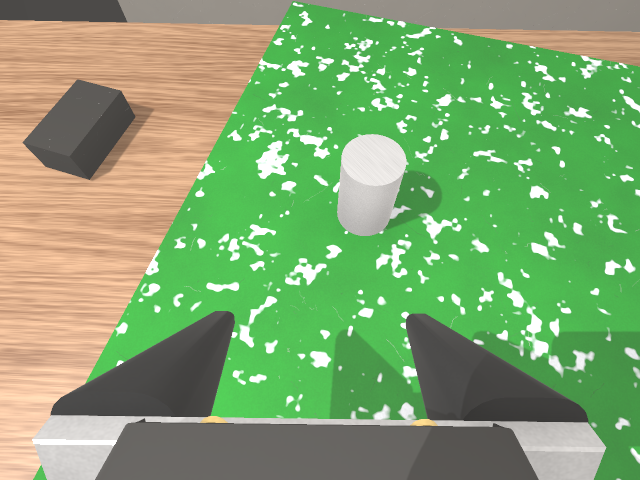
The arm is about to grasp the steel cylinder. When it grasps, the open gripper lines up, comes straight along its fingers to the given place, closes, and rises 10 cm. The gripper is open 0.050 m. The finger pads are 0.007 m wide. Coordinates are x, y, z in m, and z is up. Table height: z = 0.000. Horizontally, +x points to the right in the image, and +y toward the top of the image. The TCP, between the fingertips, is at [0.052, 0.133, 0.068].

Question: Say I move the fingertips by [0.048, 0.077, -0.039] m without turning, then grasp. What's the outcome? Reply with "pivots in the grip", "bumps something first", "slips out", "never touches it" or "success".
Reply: bumps something first

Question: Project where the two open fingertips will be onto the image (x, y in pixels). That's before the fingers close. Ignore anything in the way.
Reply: [369, 182] and [476, 183]

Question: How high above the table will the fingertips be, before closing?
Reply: 0.029 m
